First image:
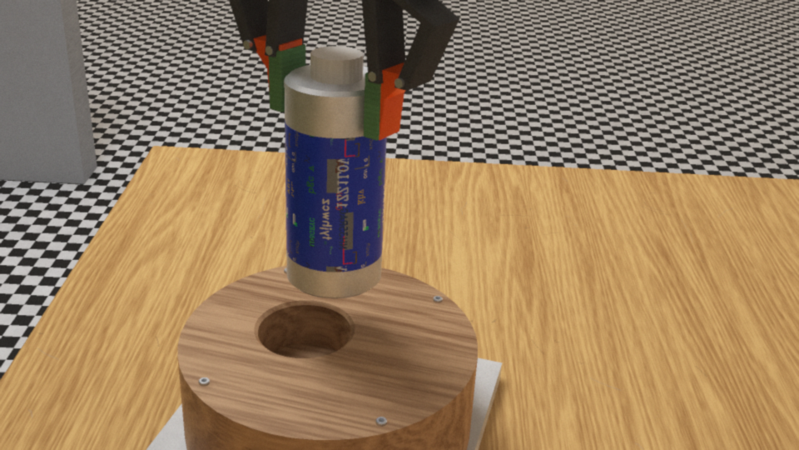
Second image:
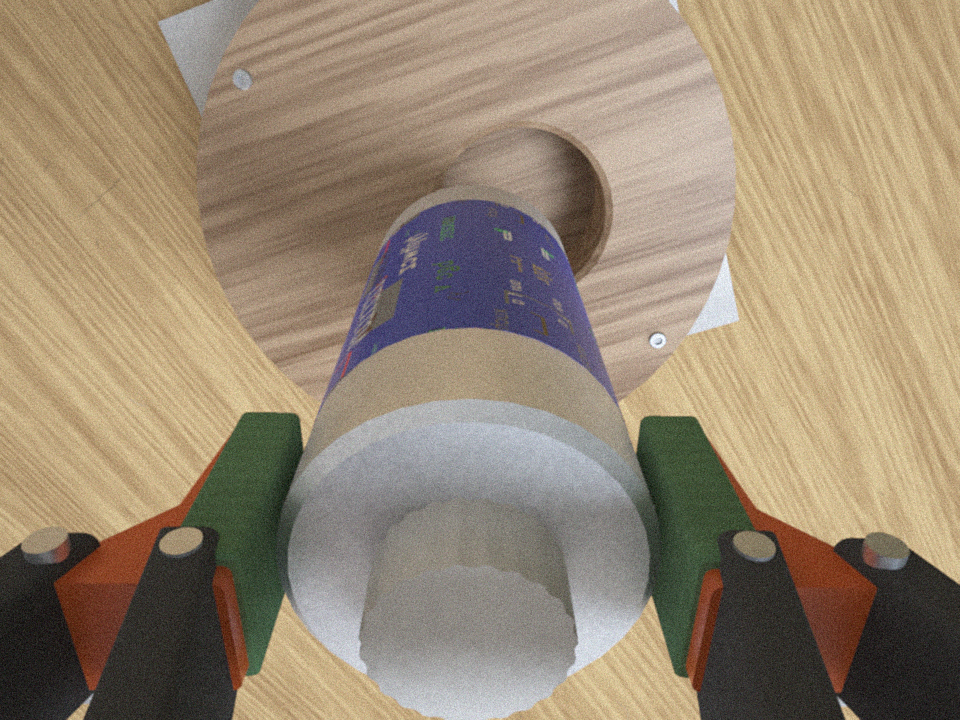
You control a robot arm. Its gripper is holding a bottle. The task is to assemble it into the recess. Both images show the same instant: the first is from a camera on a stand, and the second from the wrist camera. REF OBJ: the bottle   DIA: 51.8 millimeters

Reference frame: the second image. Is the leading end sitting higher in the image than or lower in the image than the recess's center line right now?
lower
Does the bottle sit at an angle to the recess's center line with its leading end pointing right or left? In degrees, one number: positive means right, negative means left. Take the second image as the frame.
-1.5
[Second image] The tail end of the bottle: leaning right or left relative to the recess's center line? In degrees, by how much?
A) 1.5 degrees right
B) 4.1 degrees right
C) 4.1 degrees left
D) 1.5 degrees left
A
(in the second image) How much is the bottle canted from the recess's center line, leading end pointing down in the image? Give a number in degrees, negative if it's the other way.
-2.2
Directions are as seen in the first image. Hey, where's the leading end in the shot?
(334, 276)
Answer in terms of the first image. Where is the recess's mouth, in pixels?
(304, 328)
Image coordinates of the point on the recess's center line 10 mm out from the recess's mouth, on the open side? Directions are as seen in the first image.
(304, 313)
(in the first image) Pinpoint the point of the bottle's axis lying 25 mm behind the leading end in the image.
(334, 235)
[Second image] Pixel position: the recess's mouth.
(520, 216)
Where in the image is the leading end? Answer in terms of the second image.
(472, 278)
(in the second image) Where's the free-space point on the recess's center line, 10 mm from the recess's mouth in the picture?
(521, 224)
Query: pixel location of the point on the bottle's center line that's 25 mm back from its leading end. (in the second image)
(471, 314)
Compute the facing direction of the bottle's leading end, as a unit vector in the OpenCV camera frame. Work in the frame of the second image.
[-0.01, -0.45, 0.89]
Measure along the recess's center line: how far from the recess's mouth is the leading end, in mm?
35.7 mm
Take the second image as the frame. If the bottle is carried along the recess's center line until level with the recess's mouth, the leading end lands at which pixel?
(475, 243)
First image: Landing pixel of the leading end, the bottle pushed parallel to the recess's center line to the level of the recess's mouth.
(333, 329)
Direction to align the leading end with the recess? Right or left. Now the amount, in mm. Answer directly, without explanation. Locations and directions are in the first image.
16.3 mm left
